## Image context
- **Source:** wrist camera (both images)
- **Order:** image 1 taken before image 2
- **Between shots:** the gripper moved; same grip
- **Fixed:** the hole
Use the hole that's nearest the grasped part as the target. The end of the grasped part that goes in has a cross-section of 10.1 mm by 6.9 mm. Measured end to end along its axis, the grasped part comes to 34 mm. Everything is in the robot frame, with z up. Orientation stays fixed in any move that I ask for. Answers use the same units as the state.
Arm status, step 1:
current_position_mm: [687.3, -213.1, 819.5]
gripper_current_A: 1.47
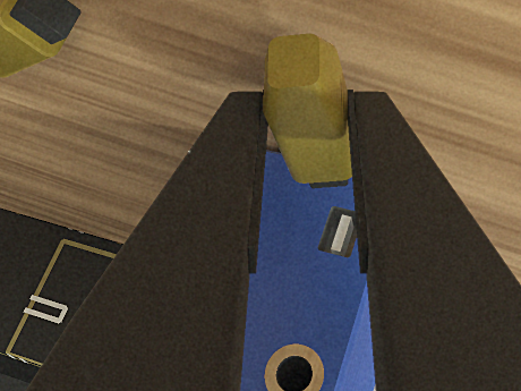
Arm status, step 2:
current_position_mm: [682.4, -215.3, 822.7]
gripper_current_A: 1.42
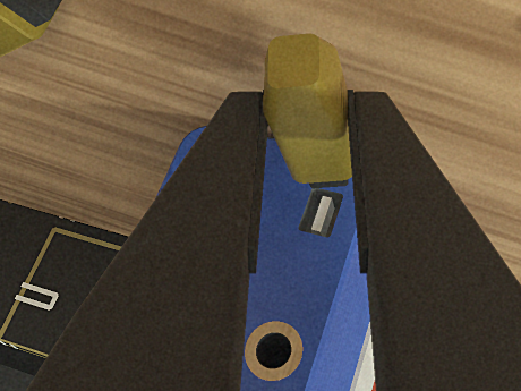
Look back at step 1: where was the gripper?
[687.3, -213.1, 819.5]
